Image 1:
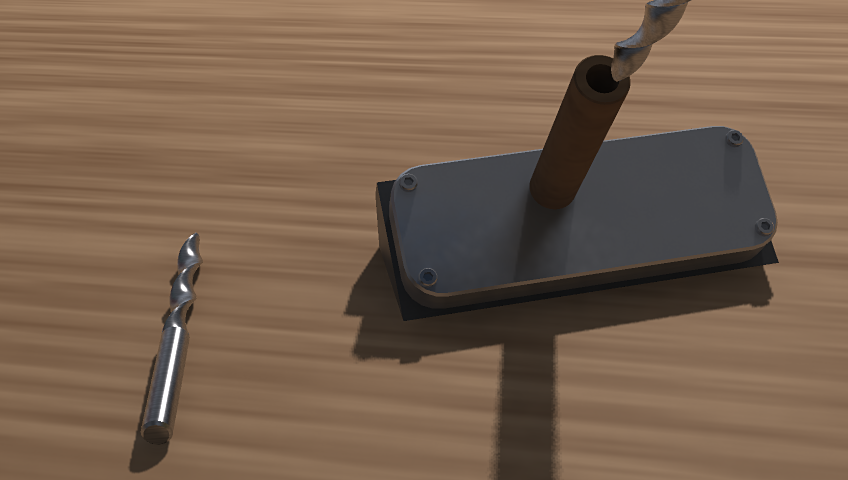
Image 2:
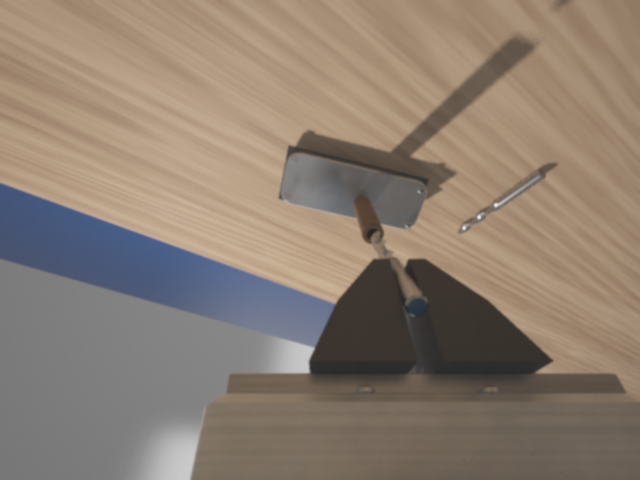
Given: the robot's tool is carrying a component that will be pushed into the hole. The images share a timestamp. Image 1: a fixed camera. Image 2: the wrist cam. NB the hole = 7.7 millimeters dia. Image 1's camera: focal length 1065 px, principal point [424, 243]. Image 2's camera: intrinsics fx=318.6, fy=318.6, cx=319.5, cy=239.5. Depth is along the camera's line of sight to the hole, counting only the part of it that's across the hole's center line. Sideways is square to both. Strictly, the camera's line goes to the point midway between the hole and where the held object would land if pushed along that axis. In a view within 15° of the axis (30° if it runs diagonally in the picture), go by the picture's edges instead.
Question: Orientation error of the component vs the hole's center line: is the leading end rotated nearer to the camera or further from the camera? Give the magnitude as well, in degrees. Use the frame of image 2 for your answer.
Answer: Further, 9°
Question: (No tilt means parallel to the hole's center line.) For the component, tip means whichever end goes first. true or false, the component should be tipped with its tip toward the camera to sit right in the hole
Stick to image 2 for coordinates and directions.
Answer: true
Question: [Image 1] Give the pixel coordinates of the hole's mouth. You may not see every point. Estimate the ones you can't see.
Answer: [602, 78]
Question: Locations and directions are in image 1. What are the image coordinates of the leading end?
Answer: [618, 66]
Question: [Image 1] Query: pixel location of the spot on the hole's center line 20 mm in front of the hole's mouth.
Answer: [625, 28]
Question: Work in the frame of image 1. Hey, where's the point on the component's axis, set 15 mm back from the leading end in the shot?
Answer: [643, 36]
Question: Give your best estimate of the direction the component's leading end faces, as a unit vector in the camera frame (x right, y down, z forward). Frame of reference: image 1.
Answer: [-0.16, 0.25, 0.96]
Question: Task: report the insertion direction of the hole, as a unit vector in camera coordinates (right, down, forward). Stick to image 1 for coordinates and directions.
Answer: [-0.09, 0.38, 0.92]
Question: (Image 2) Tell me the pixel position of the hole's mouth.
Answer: [373, 234]
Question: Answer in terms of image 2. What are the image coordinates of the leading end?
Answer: [375, 236]
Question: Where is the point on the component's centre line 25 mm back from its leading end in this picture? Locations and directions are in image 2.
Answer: [383, 249]
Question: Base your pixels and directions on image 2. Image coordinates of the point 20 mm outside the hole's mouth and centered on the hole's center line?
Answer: [378, 249]
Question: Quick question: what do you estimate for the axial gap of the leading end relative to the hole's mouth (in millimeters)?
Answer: 8.7 mm
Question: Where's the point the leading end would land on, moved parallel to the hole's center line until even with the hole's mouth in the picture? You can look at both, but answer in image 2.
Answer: [372, 230]
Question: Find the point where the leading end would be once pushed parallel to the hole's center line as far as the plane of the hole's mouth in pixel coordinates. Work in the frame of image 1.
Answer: [608, 87]
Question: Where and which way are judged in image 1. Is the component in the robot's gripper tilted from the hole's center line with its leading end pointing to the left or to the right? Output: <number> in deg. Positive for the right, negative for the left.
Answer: -7
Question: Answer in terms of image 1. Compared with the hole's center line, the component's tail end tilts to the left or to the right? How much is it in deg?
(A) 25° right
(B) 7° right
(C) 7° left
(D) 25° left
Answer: B
